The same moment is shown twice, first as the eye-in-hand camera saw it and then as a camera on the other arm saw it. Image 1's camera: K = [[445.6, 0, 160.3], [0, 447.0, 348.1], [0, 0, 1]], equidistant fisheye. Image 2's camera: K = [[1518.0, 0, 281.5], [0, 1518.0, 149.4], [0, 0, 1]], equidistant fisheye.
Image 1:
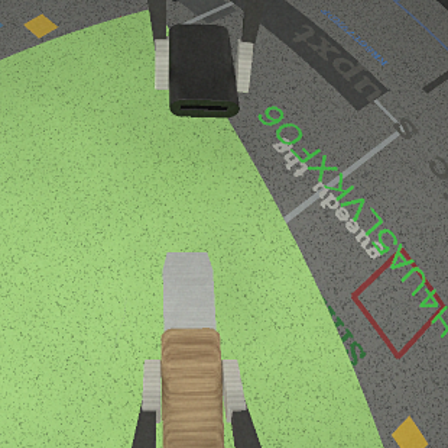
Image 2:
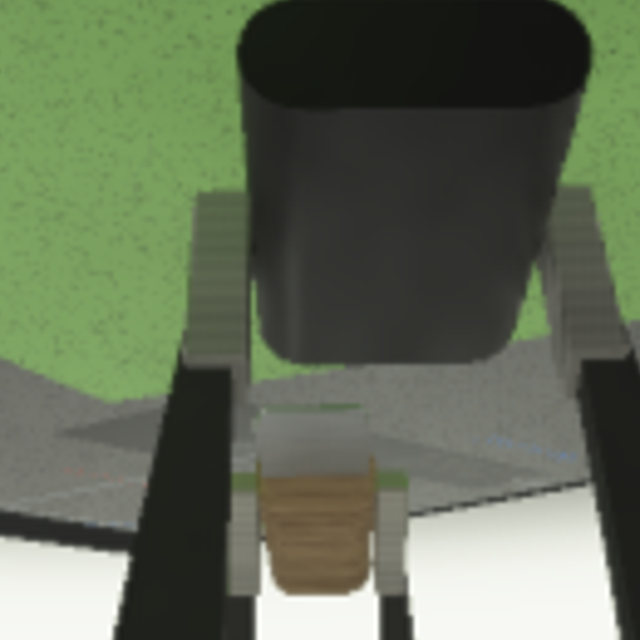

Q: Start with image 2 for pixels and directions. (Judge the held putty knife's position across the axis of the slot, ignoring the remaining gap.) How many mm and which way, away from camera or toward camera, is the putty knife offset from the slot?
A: 13 mm away from the camera.
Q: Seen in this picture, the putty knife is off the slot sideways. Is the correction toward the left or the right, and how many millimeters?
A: Toward the right, 10 mm
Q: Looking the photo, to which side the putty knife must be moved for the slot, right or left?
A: Right
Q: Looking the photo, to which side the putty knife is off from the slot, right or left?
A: Left
